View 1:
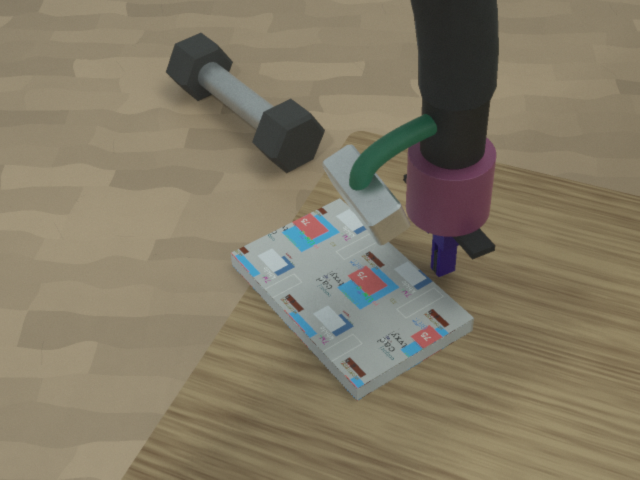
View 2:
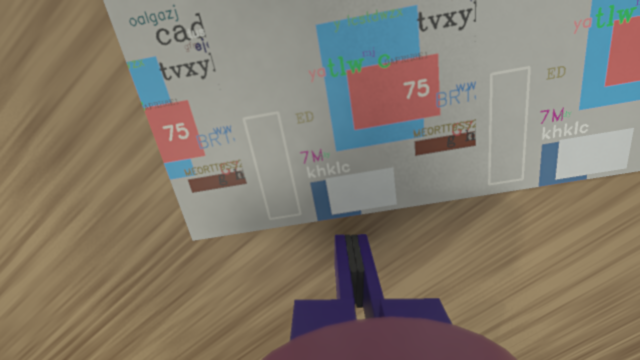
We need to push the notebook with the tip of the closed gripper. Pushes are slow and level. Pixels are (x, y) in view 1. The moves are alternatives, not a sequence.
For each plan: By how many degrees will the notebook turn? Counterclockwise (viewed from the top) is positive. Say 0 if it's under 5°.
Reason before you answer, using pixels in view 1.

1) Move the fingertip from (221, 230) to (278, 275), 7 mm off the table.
Center of mass: (347, 290)
Looking along the push, its line passes 25 mm right of the center of mass.
Pushing on the right turns it counterclockwise.
Answer: 7

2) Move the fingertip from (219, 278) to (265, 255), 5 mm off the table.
Center of mass: (347, 290)
Looking along the push, its line passes 67 mm left of the center of mass.
Pushing on the left turns it clockwise.
Answer: -14

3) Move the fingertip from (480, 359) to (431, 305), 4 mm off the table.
Center of mass: (347, 290)
Looking along the push, its line passes 43 mm right of the center of mass.
Pushing on the right turns it counterclockwise.
Answer: 11
